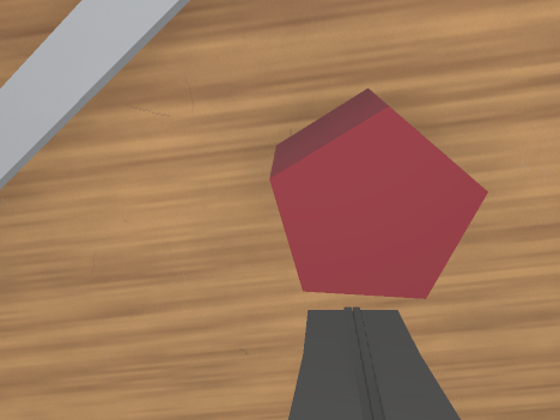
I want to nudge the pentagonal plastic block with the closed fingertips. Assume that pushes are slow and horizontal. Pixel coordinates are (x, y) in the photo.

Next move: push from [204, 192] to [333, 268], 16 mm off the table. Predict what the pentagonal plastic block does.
It slides, and turns counterclockwise by about 30° (seen from above).
